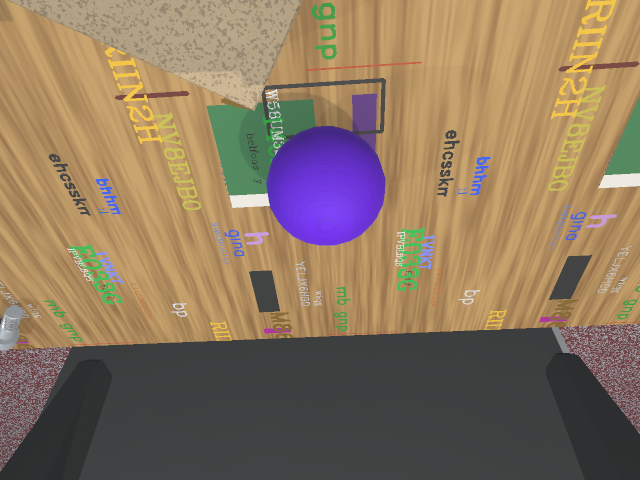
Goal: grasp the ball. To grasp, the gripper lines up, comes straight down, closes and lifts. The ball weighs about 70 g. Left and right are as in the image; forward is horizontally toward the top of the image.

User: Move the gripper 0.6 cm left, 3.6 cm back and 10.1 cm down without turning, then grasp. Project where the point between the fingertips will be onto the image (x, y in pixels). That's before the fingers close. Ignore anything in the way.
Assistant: (311, 214)

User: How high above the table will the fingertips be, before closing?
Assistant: 5.7 cm

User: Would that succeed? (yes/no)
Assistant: no

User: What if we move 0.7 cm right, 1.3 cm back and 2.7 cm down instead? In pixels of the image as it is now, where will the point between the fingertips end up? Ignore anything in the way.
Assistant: (348, 310)

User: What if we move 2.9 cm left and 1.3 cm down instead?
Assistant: (220, 320)
